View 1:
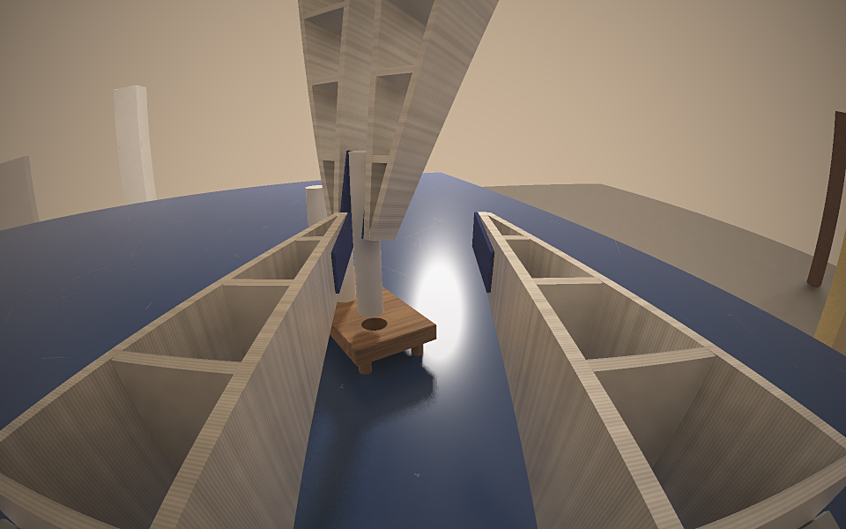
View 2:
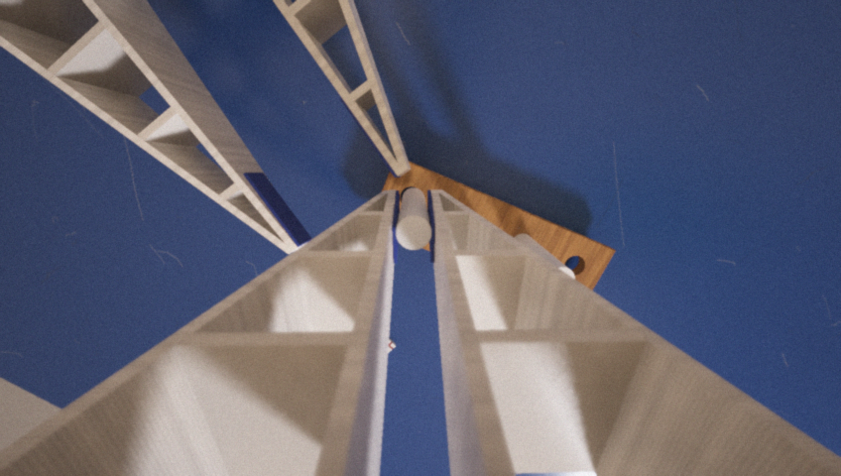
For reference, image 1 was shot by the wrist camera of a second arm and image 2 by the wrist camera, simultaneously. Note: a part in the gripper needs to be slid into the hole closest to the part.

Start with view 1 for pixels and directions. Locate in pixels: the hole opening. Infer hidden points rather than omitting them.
x=374, y=323
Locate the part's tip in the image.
x=370, y=310
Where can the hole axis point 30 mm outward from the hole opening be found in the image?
x=370, y=250
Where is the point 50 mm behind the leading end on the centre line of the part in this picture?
x=364, y=180
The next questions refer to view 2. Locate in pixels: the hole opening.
x=411, y=197
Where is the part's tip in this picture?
x=413, y=199
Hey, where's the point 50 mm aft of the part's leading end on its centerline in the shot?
x=413, y=224
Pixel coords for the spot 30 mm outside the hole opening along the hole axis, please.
x=410, y=210
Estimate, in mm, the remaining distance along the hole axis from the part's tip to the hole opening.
5.6 mm
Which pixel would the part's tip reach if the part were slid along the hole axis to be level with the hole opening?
x=413, y=197
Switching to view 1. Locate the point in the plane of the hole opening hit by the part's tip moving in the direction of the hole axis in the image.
x=371, y=323
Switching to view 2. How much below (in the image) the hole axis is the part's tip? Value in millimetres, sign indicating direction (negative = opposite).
-0.3
